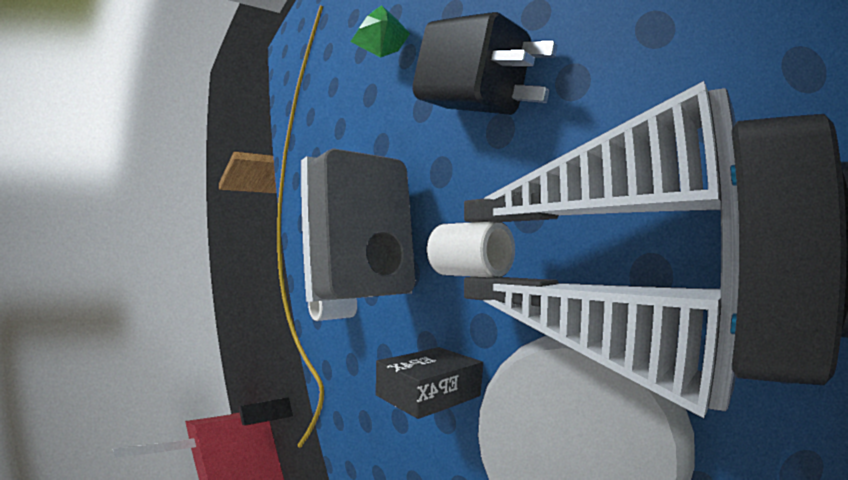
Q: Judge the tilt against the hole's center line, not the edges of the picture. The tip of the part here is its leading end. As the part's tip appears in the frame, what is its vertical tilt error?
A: Tip tilted up
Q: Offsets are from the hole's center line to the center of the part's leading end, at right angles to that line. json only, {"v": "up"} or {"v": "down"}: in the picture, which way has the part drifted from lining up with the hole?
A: {"v": "down"}
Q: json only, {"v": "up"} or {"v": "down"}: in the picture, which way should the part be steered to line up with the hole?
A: {"v": "up"}
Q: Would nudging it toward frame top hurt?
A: No
